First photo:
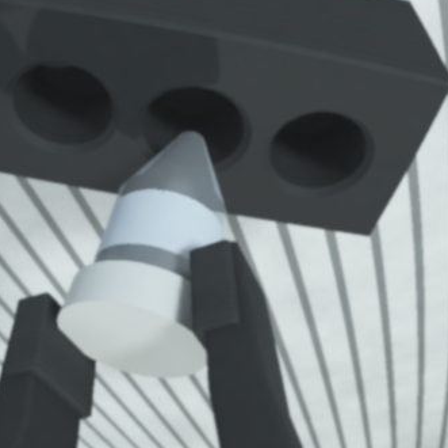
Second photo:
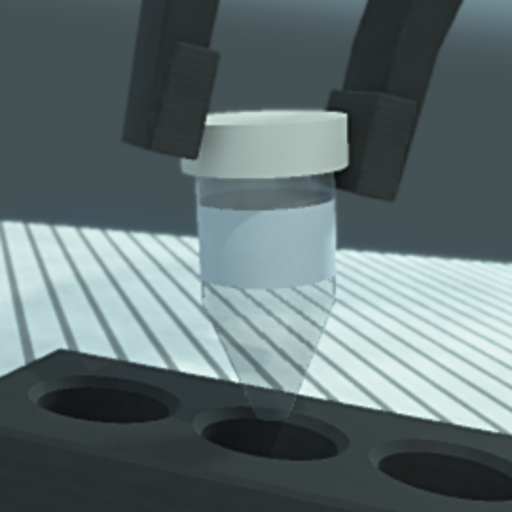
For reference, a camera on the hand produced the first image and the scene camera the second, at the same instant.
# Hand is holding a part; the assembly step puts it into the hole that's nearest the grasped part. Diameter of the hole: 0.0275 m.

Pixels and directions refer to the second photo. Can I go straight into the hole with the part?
No. Swing the part's rear end 9° right and 4° away from the camera, pivoting on its tip. Then slide it straight in.
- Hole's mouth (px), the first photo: (192, 133)
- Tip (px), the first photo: (191, 140)
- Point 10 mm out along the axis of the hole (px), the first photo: (191, 159)
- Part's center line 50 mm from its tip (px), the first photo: (143, 306)
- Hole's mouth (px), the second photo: (271, 431)
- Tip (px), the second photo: (272, 414)
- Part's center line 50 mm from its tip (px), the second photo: (264, 164)
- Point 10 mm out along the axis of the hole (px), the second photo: (277, 382)
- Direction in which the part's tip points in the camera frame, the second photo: [0.03, 0.98, 0.17]
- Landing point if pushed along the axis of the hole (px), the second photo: (270, 430)
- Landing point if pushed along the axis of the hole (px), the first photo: (192, 132)
